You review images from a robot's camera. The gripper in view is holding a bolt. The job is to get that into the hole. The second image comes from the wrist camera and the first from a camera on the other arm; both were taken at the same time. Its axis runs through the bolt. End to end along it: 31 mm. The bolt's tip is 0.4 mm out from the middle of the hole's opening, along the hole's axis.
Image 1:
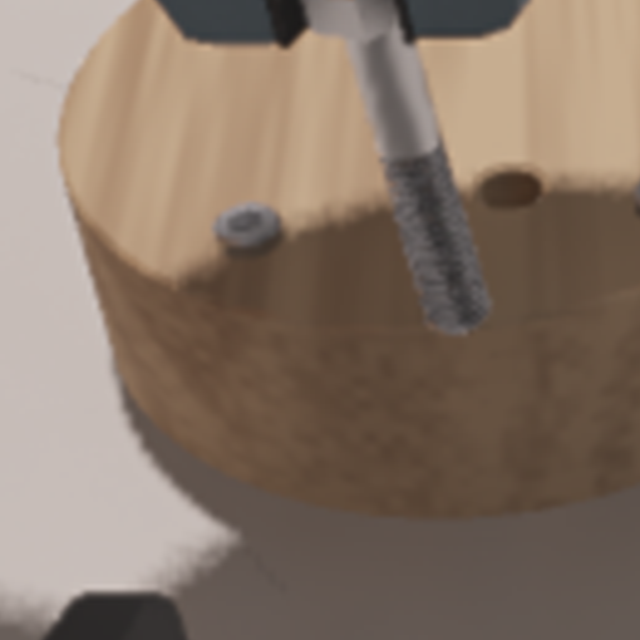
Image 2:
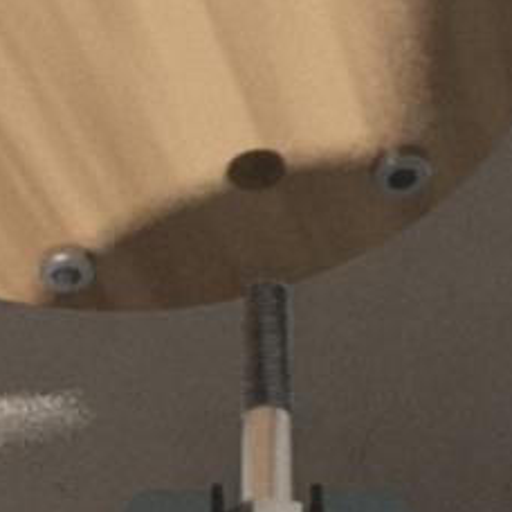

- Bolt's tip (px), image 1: x=459, y=315
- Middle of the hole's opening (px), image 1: x=509, y=185
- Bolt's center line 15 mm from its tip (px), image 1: x=412, y=153
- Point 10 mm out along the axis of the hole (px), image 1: x=497, y=84
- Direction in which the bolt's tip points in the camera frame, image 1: [0.19, 0.79, 0.58]
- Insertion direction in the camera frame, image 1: [0.07, 0.79, 0.61]
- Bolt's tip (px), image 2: x=266, y=291
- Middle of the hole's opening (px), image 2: x=257, y=174
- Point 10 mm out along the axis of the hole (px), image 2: x=270, y=255
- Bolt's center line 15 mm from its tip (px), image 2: x=266, y=412
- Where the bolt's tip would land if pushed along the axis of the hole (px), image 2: x=266, y=288
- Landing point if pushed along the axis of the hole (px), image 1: x=459, y=319

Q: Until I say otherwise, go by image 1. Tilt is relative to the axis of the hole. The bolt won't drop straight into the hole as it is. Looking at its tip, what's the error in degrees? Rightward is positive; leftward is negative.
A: +6°

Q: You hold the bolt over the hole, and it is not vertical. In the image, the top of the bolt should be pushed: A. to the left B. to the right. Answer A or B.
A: B

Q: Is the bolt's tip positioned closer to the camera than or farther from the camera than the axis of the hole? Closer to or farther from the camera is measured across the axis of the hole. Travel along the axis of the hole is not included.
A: Closer

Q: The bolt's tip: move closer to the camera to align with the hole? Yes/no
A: No

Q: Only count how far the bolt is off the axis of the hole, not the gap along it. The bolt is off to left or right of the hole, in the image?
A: Left

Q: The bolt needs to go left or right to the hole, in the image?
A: Right

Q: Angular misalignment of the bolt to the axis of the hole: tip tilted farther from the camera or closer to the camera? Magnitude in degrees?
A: 3° closer

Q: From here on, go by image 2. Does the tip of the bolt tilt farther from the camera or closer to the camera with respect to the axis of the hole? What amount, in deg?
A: 1° farther
